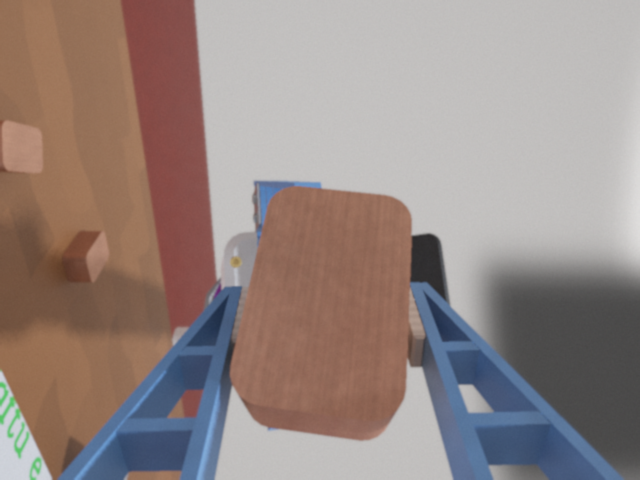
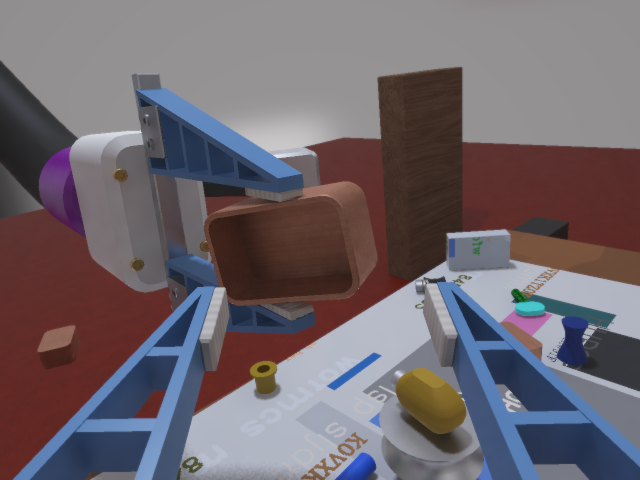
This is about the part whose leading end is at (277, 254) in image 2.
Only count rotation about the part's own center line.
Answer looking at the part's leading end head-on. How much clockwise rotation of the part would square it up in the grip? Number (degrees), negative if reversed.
+9

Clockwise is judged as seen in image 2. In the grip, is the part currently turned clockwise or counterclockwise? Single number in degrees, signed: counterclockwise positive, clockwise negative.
+9

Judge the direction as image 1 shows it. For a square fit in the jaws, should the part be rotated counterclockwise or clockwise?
counterclockwise
